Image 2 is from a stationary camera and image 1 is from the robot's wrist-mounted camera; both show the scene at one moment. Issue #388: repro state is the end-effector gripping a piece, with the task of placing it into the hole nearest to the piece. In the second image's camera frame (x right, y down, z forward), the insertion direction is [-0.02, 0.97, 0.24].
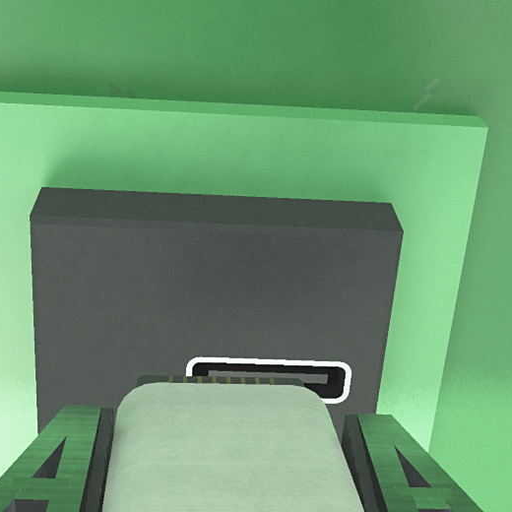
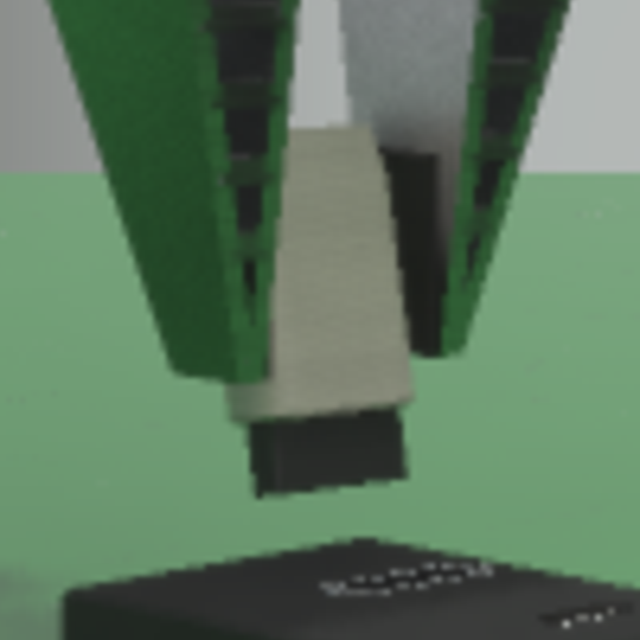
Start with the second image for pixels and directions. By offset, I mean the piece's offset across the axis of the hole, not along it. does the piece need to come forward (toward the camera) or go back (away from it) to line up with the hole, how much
back, 1 mm

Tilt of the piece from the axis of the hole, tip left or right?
right

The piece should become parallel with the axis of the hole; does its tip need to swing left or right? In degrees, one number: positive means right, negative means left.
-7

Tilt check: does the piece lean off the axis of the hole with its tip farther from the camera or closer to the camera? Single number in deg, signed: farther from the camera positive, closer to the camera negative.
-9

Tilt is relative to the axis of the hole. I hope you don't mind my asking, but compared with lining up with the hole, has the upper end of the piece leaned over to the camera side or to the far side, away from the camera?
Far side
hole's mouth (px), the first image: (268, 380)
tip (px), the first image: (220, 394)
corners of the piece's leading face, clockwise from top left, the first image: (137, 374), (303, 377), (301, 413), (136, 410)
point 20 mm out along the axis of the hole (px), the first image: (277, 475)
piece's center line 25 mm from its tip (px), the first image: (230, 496)
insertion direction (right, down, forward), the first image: [-0.04, -0.42, 0.91]
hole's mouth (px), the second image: (409, 579)
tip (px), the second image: (332, 488)
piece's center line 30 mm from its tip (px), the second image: (299, 232)
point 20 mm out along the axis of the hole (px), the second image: (409, 411)
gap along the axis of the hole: 11 mm
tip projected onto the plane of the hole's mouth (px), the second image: (333, 581)
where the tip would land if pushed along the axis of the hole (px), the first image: (219, 347)

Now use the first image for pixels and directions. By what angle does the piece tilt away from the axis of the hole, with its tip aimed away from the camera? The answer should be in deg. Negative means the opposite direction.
11

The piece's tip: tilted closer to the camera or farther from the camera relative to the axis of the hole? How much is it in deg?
farther, 11°
